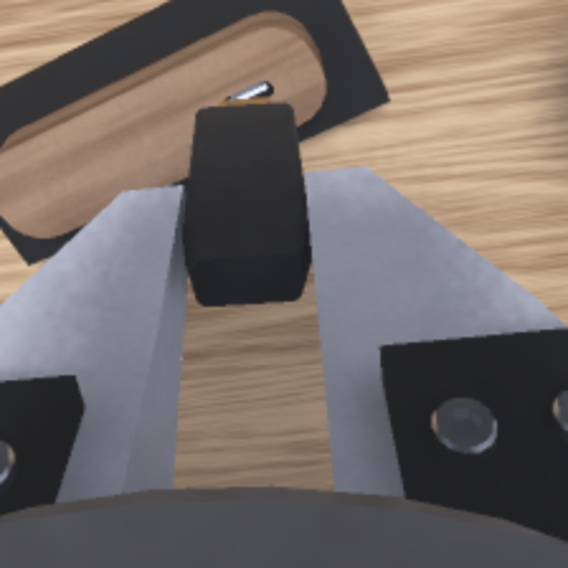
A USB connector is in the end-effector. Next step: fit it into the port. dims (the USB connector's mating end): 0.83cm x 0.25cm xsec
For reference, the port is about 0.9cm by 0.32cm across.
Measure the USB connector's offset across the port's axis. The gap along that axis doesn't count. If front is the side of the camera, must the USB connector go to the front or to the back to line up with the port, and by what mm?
To the back, 3 mm.

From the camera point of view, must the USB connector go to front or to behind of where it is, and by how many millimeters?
To behind, 3 mm

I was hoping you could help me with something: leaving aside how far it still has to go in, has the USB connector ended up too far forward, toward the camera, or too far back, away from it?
forward

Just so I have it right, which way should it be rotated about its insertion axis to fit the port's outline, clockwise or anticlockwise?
Anticlockwise

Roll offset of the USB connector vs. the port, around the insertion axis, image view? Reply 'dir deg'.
cw 24

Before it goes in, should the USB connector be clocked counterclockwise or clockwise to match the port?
counterclockwise

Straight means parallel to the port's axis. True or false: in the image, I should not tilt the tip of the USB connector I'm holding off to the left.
True

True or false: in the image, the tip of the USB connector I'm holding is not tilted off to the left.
False

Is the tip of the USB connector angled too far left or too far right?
Too far left
